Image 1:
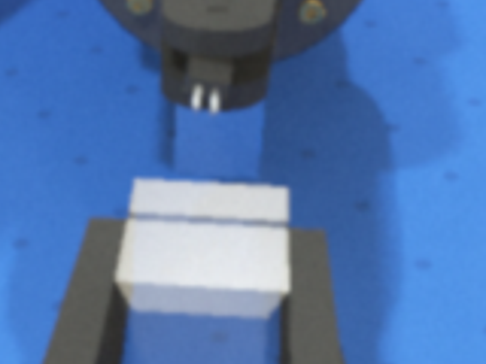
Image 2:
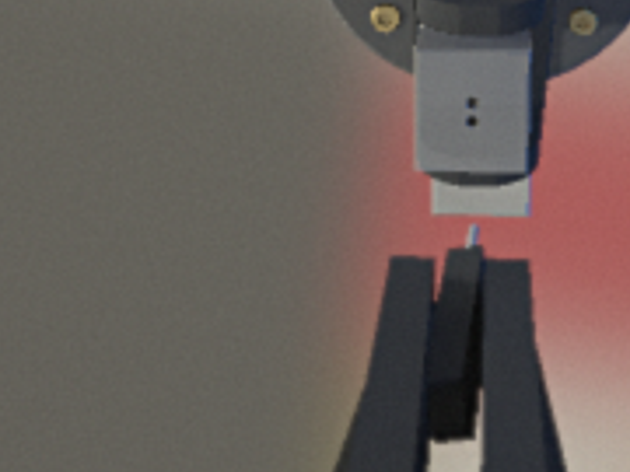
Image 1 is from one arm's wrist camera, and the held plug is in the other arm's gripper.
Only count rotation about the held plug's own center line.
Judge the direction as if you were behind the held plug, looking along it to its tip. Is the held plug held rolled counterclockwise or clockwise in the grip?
counterclockwise
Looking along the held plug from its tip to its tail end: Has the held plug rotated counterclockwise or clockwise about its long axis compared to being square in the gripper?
clockwise
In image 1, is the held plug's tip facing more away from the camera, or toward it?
toward
